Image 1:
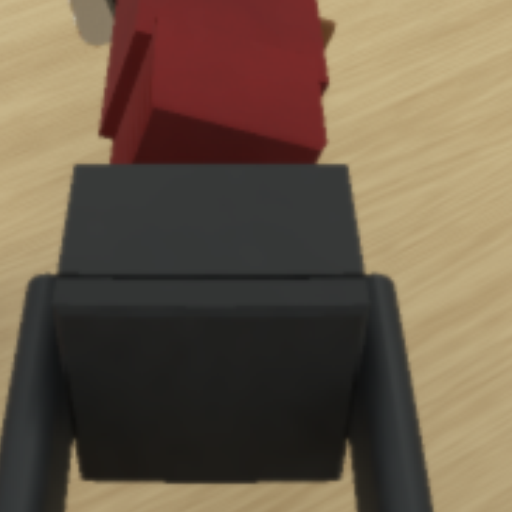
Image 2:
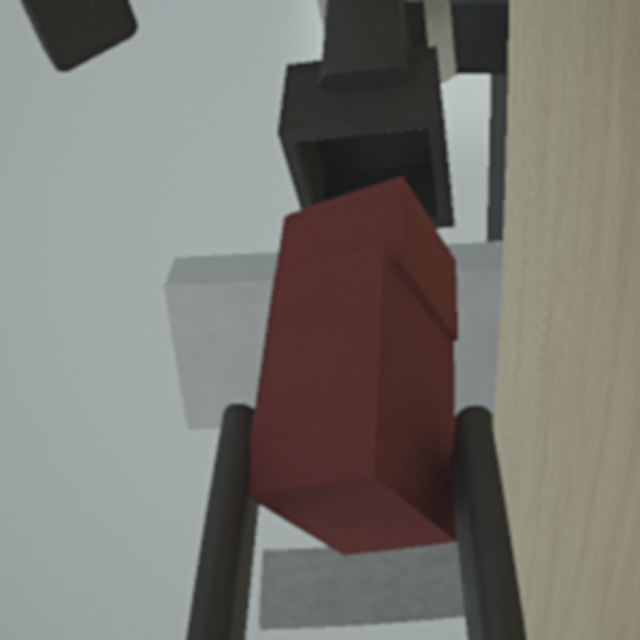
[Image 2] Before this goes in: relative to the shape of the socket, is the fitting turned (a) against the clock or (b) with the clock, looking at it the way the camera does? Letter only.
a
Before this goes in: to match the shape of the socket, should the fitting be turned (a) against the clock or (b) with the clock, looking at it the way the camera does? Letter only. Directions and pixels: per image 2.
b
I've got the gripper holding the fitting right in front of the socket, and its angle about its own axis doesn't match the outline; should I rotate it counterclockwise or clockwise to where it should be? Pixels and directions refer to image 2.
Rotate it 18.6° clockwise.
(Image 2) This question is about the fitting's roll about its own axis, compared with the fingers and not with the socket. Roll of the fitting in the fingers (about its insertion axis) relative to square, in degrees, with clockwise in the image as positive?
-27.9°
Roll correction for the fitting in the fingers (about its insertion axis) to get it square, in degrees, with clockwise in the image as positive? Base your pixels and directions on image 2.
27.9°
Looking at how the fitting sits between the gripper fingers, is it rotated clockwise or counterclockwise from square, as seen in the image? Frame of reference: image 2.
Counterclockwise
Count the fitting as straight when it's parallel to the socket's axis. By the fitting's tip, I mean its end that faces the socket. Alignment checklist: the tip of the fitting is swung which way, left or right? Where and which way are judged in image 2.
right
